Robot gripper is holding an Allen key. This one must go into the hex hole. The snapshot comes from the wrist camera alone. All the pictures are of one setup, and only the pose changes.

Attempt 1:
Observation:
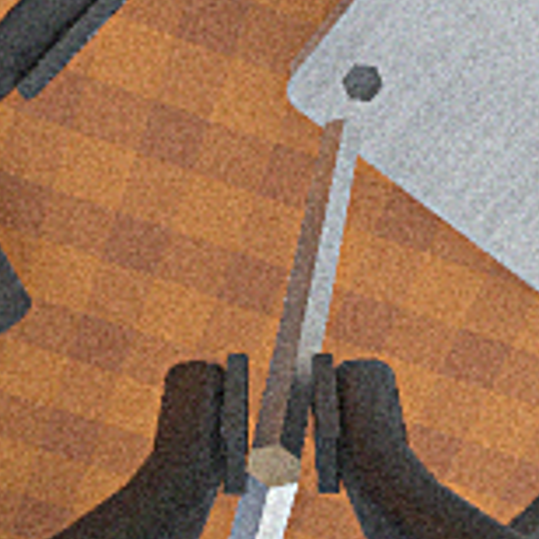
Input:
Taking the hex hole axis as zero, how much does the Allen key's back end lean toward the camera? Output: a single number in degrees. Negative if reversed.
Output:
-10.2
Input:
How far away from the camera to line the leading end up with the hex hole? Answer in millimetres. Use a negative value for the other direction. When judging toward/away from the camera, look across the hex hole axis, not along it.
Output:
-4
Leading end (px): (341, 134)
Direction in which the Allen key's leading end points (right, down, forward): [0.14, -0.60, 0.79]

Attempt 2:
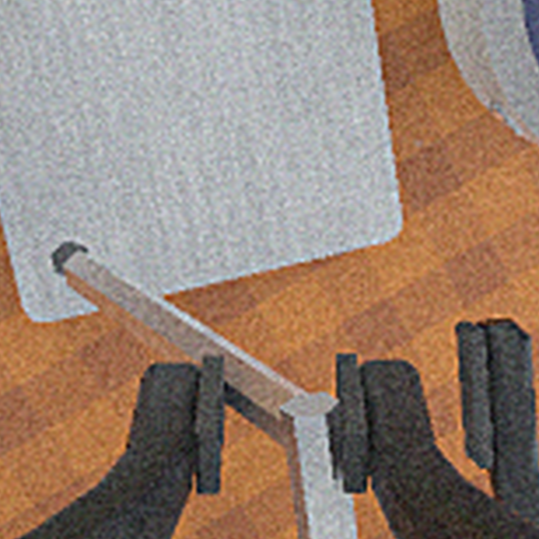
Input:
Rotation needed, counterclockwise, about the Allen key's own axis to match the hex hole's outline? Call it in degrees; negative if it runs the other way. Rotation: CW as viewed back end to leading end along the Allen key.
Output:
2.5
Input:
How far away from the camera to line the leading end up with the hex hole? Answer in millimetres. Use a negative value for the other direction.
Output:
2
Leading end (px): (81, 269)
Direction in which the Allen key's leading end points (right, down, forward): [-0.46, -0.24, 0.86]
